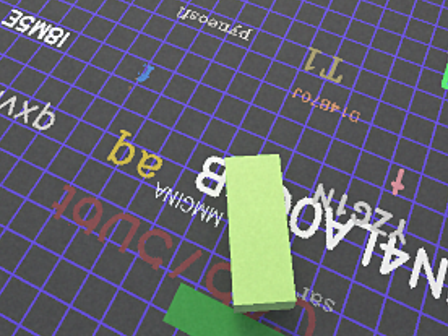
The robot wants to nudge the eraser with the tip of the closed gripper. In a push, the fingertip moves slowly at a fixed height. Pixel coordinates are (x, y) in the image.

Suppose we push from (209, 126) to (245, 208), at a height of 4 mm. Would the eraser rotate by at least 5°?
No.
